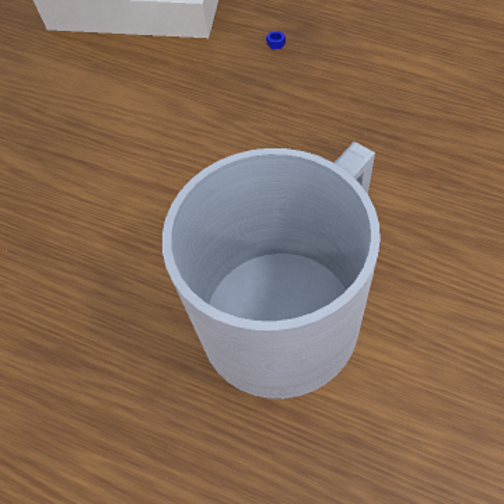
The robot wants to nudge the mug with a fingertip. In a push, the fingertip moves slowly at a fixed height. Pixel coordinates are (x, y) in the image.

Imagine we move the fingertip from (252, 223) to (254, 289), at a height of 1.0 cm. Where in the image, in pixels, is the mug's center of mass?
(284, 279)

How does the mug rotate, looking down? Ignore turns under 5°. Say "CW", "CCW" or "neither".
CCW
